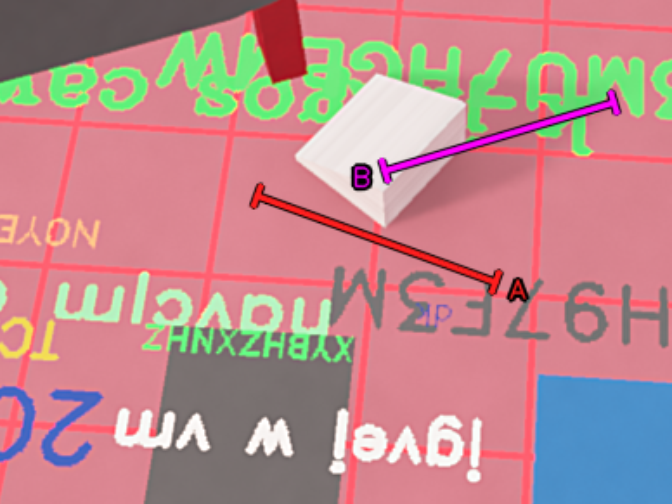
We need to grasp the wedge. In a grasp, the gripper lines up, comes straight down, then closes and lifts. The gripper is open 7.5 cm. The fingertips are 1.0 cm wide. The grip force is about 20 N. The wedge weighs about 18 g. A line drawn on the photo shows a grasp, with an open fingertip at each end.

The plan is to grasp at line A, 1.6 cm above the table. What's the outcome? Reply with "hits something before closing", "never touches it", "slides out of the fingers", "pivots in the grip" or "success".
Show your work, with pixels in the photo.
Open fingertips: (257, 196) and (495, 282)
Way in: clear.
Between the pads: nothing. They close 0.6 cm to the side of it.
Answer: never touches it
